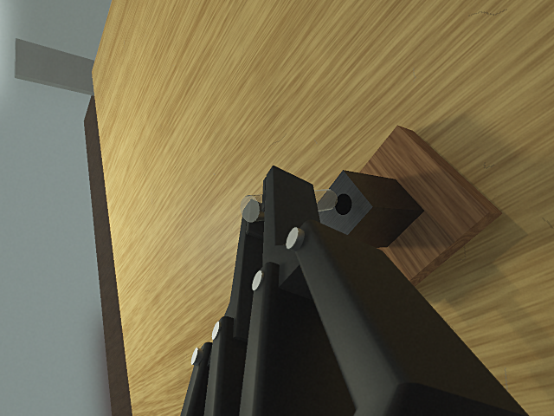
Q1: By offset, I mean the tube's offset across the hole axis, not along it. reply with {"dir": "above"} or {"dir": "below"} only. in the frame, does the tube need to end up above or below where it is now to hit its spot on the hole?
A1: {"dir": "below"}
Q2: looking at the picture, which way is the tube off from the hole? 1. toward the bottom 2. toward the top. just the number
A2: 2
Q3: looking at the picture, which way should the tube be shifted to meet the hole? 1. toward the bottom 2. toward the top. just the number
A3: 1
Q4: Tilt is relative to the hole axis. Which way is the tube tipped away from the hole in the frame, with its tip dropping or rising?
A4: rising
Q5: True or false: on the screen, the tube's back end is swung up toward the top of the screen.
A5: False
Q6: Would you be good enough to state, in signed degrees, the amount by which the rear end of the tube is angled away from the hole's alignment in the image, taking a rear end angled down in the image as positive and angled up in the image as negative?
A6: +6°
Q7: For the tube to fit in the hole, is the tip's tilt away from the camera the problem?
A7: Yes
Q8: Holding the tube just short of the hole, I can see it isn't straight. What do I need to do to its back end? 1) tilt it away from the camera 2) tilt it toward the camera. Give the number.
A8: 1
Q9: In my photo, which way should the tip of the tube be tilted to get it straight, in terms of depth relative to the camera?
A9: Toward the camera
